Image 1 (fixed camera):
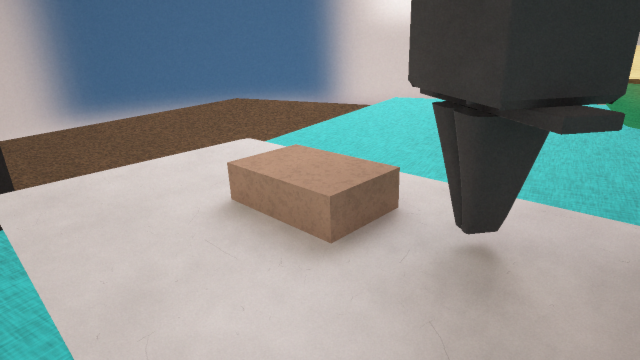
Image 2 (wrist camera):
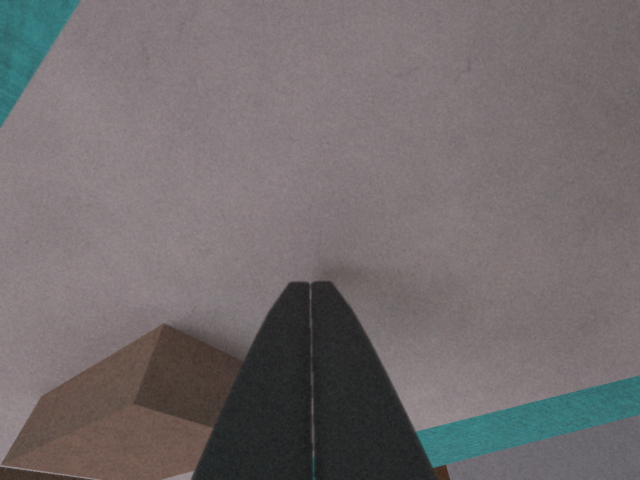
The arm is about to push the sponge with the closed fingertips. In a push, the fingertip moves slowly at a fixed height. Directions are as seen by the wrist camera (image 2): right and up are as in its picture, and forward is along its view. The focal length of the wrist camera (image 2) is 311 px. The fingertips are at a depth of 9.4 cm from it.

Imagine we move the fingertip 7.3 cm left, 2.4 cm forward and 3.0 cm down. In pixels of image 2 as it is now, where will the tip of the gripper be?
(118, 364)

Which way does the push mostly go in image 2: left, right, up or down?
left

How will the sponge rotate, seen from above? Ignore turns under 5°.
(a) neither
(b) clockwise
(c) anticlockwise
c

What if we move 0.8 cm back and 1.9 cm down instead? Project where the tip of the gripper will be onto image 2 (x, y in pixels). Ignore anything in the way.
(309, 372)

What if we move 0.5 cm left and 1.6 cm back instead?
(290, 309)
